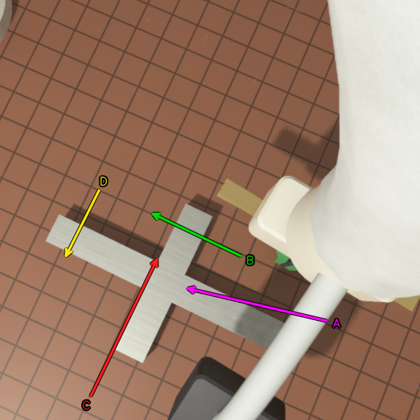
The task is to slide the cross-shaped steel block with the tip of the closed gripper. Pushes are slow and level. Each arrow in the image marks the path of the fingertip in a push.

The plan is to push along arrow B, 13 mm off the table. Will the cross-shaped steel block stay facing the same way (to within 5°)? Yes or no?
No
